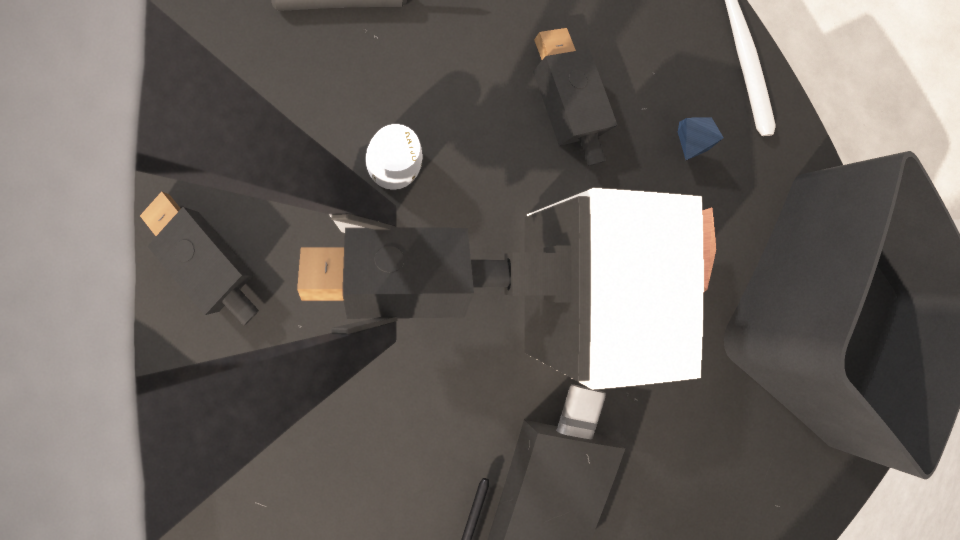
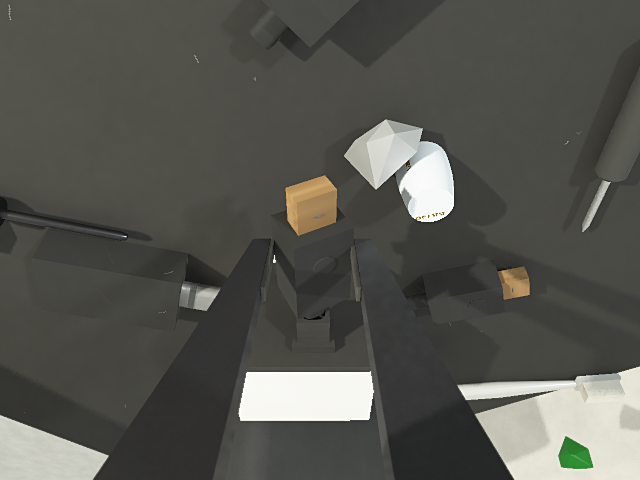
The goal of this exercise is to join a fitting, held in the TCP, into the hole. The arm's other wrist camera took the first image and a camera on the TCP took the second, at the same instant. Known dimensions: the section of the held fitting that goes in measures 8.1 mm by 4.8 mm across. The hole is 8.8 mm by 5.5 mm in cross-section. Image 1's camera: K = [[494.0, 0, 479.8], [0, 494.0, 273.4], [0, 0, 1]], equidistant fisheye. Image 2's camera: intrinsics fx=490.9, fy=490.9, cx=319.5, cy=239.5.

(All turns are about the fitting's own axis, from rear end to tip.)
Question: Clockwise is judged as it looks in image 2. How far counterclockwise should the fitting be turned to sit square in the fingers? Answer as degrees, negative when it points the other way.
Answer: -27.2

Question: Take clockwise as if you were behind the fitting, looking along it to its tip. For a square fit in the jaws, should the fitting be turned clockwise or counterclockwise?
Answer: Clockwise
